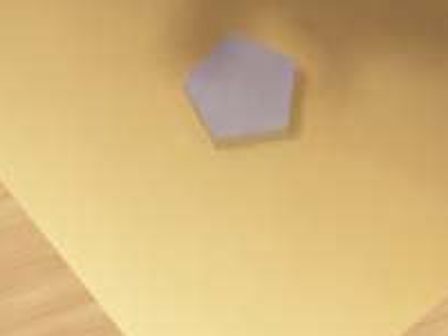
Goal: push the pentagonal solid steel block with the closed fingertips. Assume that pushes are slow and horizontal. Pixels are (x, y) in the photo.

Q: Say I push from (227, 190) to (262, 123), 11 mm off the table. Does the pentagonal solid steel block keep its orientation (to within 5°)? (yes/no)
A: no
